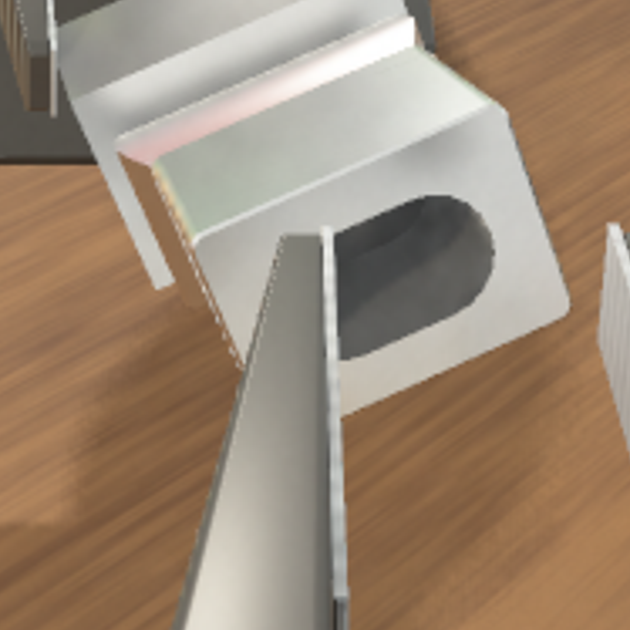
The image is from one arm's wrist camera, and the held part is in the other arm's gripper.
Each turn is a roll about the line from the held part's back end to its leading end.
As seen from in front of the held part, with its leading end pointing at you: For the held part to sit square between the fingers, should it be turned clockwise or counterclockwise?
Clockwise
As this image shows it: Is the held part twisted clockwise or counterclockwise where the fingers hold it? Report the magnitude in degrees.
Counterclockwise, 24°
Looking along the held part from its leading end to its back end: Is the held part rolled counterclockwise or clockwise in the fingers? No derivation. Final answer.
Counterclockwise
